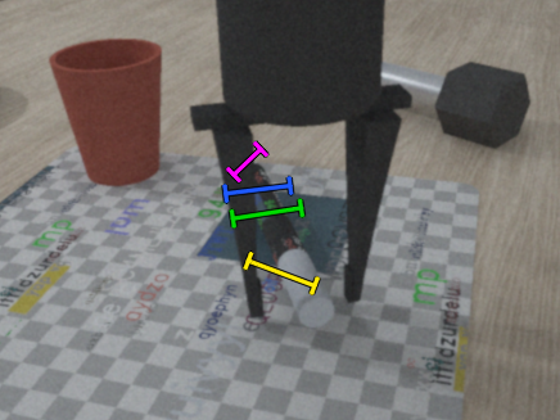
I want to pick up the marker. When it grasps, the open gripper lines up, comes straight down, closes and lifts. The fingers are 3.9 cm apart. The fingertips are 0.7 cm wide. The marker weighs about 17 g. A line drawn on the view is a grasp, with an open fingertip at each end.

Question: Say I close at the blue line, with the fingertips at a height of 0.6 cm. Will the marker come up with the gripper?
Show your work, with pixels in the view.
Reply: Open fingertips: (225, 193) and (290, 185)
Way in: clear.
The fingers overlap it by 1.0 cm from their tips.
Width at the pads: 1.5 cm
Once gripped, the pads press on it head-on.
Weight: about 17 g
Center of mass: (279, 232), 5.4 cm horizontally from the middle of where it's gripped
The pads can hold that.
Answer: Yes.
